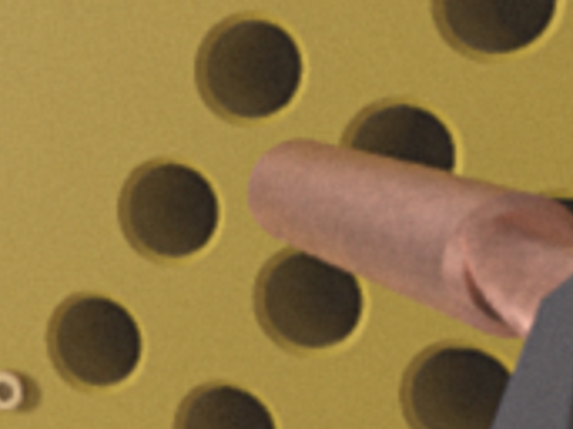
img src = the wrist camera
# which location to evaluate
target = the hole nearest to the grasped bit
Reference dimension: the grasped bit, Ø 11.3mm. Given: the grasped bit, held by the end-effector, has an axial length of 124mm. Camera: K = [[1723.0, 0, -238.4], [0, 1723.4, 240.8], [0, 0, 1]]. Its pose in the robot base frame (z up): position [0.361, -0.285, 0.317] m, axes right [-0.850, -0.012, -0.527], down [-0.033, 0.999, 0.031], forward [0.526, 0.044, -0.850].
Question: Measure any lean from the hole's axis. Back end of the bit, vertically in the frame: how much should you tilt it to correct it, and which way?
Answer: 11°, up

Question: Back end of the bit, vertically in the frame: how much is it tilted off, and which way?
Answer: 11°, down

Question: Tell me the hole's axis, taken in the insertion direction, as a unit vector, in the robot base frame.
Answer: [-0.06, -0.10, -0.99]

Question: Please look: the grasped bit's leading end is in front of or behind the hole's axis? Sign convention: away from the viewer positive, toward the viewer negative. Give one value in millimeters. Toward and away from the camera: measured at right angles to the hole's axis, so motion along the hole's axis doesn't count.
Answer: -1.7

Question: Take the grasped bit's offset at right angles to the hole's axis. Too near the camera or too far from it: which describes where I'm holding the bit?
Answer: Too near the camera.

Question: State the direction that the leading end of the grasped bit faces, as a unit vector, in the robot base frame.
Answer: [0.53, -0.09, -0.85]

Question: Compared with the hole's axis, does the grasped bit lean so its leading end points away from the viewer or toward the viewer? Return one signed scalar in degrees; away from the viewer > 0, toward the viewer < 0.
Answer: 33

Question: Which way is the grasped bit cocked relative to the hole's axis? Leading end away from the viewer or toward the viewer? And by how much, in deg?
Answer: away, 33 deg

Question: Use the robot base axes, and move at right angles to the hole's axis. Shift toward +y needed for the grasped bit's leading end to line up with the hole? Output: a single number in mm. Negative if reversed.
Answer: 0.5
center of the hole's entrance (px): [399, 156]
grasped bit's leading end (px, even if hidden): [296, 189]
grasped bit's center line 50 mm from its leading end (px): [491, 256]
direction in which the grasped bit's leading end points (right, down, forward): [0.00, -0.14, 0.99]
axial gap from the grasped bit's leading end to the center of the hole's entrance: 46.9 mm
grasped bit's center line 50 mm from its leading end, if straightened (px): [105, 249]
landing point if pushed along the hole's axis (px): [413, 153]
